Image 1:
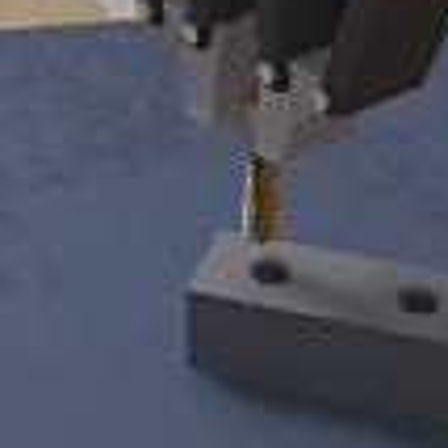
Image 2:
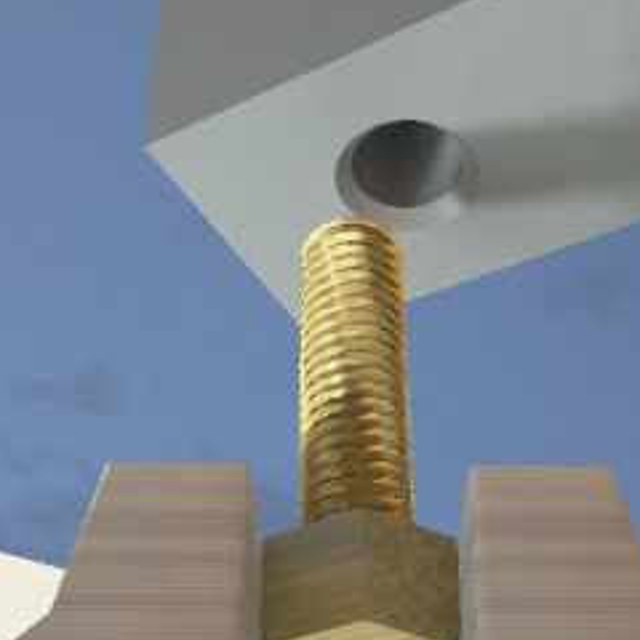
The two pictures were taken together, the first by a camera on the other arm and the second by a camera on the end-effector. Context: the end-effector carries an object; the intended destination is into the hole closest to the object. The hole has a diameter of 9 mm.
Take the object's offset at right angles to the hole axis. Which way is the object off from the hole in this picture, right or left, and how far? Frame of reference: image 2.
Left, 4 mm

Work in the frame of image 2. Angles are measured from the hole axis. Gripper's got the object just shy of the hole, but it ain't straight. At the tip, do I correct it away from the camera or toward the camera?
Toward
